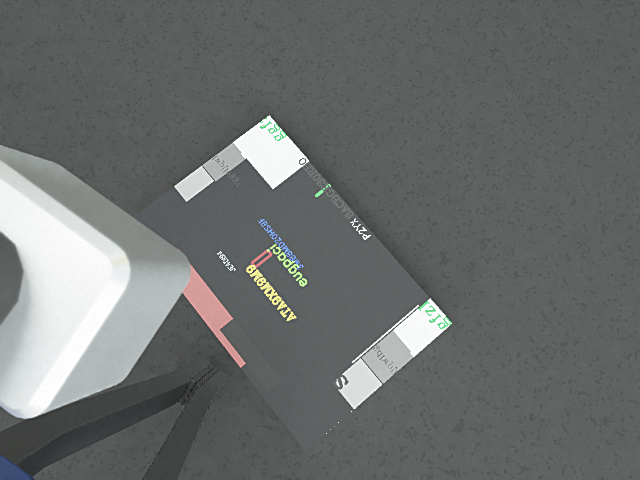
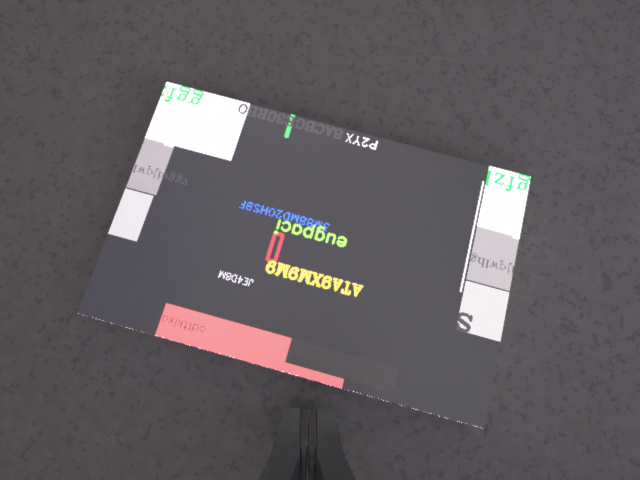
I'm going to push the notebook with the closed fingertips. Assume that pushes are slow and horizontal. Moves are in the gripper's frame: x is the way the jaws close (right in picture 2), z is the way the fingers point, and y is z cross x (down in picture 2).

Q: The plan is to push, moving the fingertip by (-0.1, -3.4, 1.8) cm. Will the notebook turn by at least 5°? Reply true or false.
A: false

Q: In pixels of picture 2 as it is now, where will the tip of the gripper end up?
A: (307, 312)

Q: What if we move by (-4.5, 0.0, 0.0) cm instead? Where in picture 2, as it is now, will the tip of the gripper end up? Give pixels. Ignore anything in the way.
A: (175, 424)

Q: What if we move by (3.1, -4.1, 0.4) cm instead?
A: (405, 311)
